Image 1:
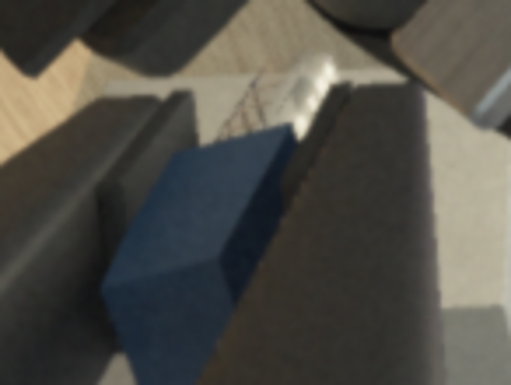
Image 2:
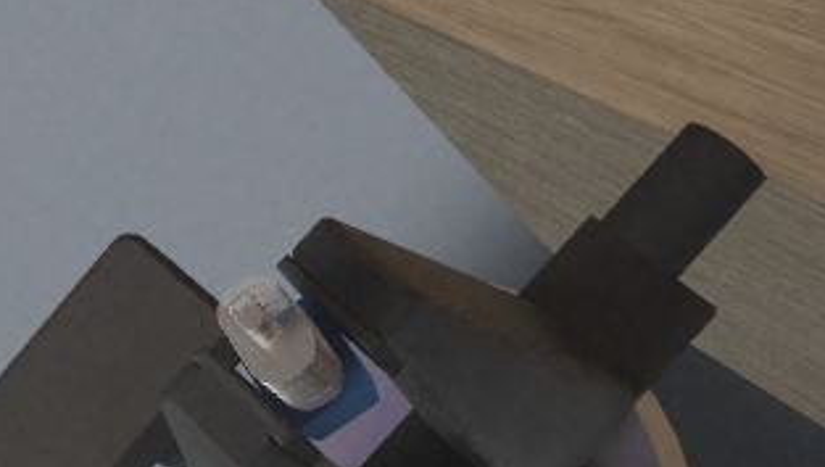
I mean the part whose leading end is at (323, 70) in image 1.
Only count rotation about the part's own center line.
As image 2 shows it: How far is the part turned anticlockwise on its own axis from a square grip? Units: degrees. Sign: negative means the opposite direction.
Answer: -12.7
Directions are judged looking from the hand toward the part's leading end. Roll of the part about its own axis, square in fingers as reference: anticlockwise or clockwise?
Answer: anticlockwise
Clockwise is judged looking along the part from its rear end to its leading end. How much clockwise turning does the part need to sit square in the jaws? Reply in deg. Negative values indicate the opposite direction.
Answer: +12.7
